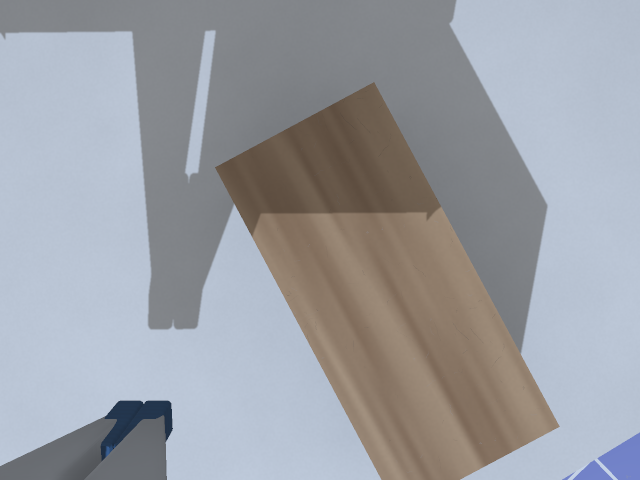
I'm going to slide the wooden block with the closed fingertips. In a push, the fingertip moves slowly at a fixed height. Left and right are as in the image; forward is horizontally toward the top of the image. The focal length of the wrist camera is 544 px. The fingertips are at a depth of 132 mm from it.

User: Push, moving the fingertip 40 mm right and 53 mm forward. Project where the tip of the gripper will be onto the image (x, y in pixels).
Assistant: (310, 199)

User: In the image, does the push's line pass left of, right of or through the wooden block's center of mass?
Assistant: Left of it

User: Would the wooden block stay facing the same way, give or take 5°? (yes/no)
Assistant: no
